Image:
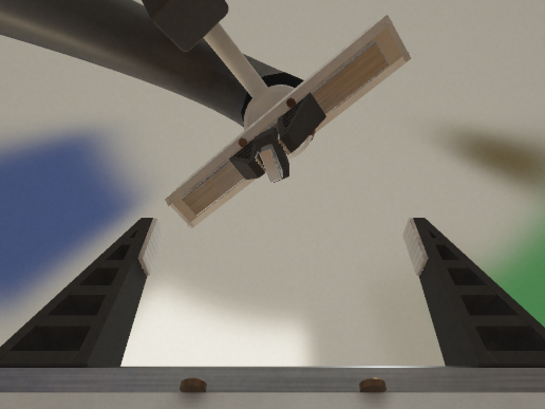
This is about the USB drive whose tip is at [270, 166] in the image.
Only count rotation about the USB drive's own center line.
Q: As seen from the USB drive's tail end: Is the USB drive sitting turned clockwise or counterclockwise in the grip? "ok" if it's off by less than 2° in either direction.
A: Counterclockwise

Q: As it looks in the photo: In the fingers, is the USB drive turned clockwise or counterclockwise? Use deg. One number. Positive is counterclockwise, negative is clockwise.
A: -16

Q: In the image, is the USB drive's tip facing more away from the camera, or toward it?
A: Toward
